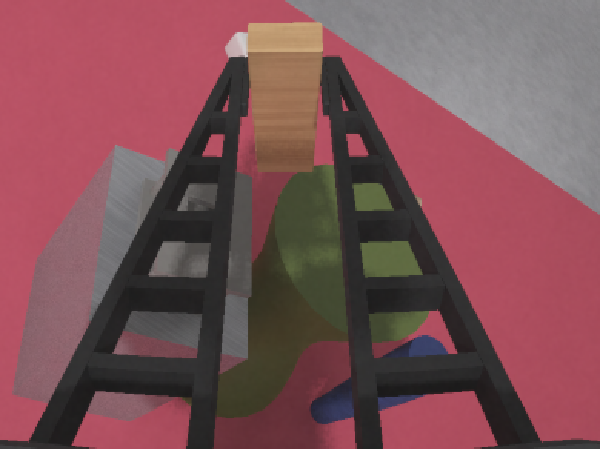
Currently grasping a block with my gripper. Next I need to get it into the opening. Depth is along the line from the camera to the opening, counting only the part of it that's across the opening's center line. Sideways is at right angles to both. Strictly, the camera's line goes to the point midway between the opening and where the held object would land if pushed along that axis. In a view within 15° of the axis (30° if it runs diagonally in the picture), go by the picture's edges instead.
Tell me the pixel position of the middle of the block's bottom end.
(285, 160)
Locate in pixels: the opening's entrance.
(210, 214)
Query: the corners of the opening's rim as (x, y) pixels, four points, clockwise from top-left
(187, 195), (232, 210), (232, 231), (186, 217)
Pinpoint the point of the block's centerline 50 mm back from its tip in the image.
(285, 81)
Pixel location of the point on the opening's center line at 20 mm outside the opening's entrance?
(236, 188)
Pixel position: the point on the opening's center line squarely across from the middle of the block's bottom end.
(272, 152)
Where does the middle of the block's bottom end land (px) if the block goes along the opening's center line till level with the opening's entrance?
(221, 220)
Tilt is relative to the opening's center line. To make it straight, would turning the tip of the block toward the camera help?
Yes
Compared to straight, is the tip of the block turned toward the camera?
No
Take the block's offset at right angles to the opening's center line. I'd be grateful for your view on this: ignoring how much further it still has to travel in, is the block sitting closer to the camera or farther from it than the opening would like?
farther
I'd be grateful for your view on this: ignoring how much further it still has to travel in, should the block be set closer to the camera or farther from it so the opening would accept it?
closer
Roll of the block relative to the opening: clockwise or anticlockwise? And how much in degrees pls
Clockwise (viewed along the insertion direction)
anticlockwise, 2°
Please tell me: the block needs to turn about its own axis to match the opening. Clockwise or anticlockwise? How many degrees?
clockwise, 2°
